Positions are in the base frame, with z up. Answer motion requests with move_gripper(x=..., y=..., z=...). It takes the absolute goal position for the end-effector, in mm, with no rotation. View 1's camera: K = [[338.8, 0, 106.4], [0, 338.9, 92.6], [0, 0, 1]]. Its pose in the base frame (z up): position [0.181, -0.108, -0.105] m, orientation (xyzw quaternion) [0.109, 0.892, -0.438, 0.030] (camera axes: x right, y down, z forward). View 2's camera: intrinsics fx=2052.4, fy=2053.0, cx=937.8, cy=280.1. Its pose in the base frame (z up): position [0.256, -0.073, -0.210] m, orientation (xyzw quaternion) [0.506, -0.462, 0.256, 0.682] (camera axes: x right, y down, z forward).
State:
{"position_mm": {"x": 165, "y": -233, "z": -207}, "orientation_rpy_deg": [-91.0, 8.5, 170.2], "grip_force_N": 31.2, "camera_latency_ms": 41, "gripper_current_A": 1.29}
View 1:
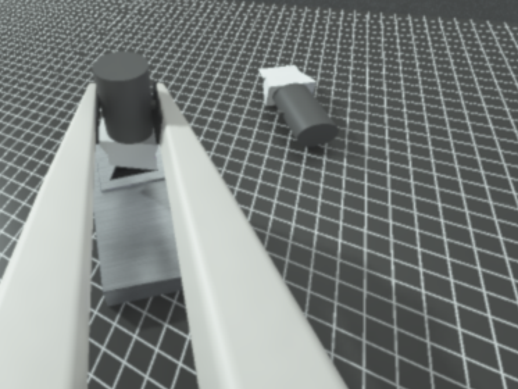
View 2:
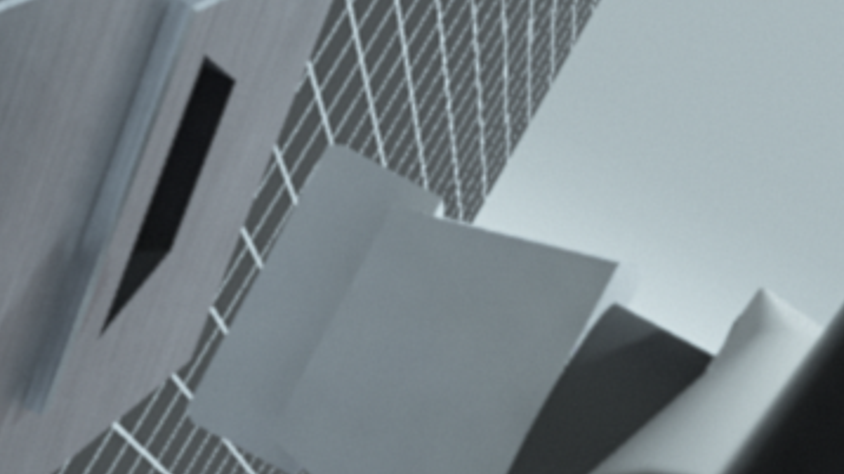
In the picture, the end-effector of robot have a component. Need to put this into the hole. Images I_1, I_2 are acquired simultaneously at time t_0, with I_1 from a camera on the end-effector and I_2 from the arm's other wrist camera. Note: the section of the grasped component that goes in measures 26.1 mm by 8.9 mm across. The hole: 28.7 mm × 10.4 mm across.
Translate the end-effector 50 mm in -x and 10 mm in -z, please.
move_gripper(x=115, y=-233, z=-217)
